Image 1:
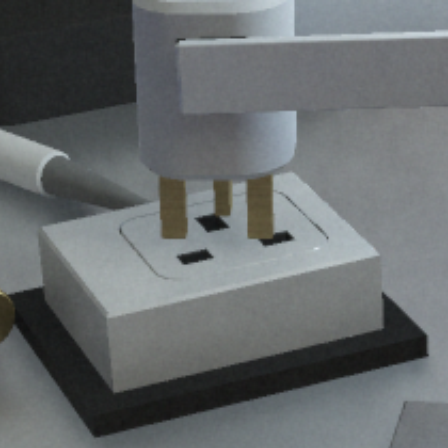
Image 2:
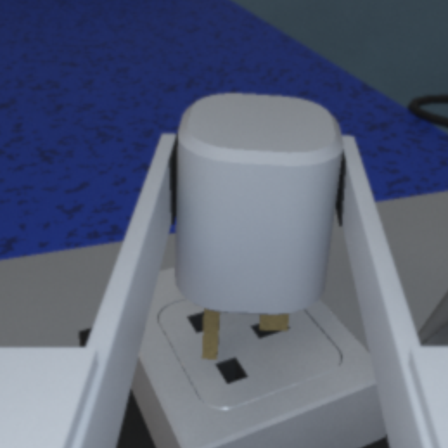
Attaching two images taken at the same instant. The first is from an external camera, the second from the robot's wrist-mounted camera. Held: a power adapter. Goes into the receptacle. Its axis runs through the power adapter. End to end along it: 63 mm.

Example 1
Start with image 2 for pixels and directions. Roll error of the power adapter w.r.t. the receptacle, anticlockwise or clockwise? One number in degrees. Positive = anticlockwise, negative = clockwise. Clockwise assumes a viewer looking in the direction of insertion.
-26
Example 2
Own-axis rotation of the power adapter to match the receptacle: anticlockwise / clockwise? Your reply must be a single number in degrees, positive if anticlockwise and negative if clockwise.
26
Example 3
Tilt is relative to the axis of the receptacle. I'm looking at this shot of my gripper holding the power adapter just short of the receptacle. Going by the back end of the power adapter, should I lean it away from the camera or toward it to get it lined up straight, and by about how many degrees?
Away from the camera, 2°
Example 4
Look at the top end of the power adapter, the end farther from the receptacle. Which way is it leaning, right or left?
Right
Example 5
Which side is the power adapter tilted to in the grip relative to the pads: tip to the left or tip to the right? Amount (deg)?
3° left
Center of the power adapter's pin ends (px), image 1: x=221, y=222
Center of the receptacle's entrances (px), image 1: x=222, y=233
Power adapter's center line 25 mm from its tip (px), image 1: x=218, y=130
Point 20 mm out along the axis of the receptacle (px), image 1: x=216, y=161
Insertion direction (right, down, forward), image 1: [0.08, 0.85, 0.52]
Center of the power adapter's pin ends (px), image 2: x=246, y=325
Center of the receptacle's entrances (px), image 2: x=246, y=334
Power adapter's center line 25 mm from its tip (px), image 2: x=252, y=251
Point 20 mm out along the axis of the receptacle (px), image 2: x=247, y=275
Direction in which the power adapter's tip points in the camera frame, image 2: [-0.09, 0.92, 0.39]
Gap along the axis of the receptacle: 3.1 mm
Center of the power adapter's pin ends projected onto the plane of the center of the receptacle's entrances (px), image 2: x=246, y=334
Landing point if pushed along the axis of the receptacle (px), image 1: x=222, y=233
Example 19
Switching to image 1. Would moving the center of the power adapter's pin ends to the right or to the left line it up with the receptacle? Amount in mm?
0.0 mm
